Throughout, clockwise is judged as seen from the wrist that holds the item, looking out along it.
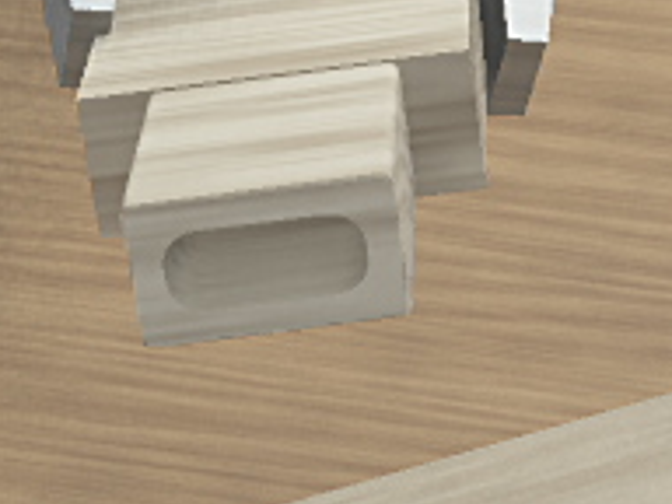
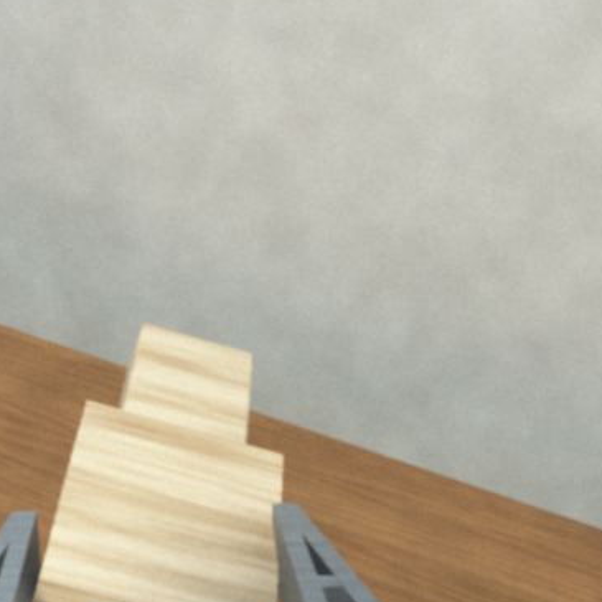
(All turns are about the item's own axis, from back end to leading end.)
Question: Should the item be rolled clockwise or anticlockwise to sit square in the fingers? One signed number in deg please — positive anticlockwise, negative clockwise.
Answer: 16
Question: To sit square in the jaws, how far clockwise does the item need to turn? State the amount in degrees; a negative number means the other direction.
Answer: -16
